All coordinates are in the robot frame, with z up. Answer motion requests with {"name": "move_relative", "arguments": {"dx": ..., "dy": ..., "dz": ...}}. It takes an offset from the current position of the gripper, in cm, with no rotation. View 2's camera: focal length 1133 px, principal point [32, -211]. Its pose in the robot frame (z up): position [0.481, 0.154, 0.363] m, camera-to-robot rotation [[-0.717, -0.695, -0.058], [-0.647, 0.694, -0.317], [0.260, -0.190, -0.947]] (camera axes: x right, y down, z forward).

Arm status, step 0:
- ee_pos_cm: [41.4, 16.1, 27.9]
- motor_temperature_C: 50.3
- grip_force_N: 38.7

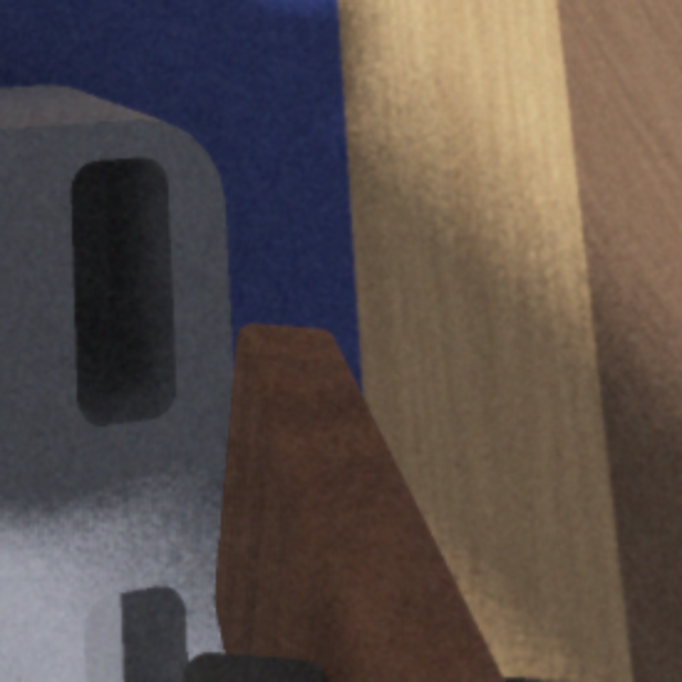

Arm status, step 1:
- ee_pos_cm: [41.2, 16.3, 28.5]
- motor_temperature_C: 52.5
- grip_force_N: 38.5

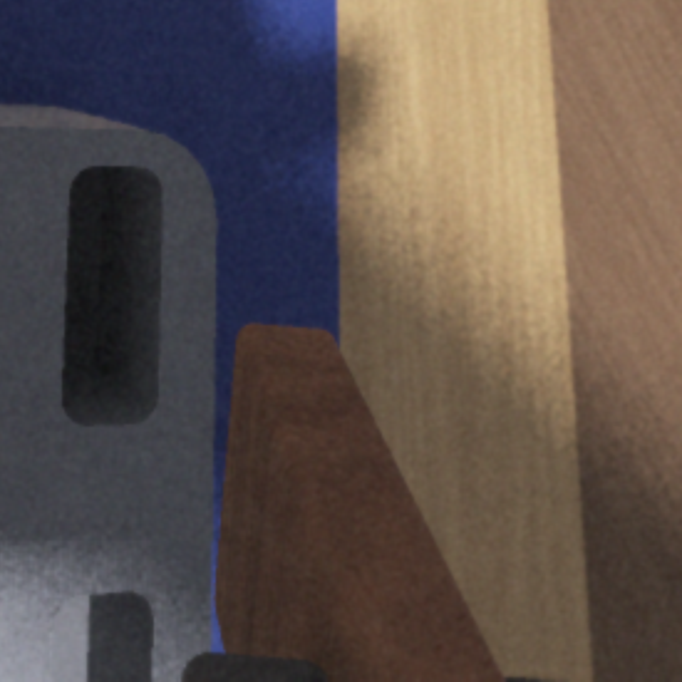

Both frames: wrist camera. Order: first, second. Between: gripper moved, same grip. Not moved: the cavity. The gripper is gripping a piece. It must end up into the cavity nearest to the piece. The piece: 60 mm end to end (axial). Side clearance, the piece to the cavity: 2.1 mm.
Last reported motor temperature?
52.5 C
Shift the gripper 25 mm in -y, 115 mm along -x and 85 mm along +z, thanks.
{"name": "move_relative", "arguments": {"dx": -11.5, "dy": -2.5, "dz": 8.5}}
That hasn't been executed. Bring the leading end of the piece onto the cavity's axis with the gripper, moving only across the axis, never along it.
{"name": "move_relative", "arguments": {"dx": 0.4, "dy": -0.5, "dz": 0.0}}
